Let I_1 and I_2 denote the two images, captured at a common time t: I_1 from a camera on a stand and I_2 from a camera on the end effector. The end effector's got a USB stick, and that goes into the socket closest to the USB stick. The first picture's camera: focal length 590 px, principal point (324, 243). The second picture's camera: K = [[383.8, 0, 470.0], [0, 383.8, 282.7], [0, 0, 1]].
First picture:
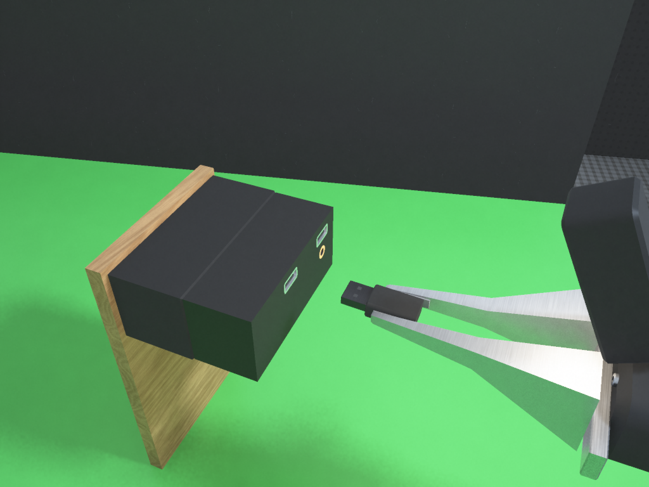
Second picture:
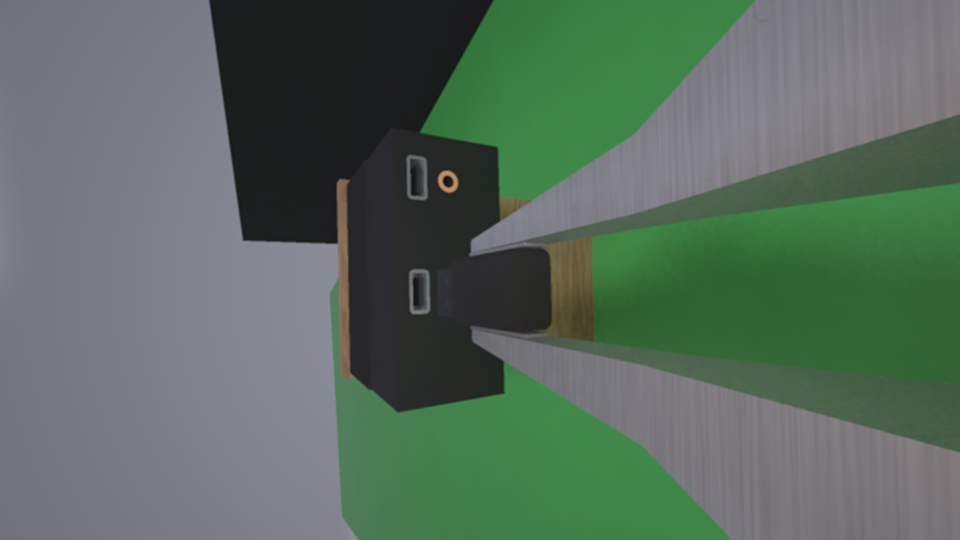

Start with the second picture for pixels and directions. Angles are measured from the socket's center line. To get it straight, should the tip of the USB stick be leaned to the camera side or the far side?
Lean it 3° to the far side.

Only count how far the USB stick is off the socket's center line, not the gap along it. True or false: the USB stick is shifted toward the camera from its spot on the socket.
True

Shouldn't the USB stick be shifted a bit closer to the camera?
No

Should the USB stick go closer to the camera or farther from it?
Farther
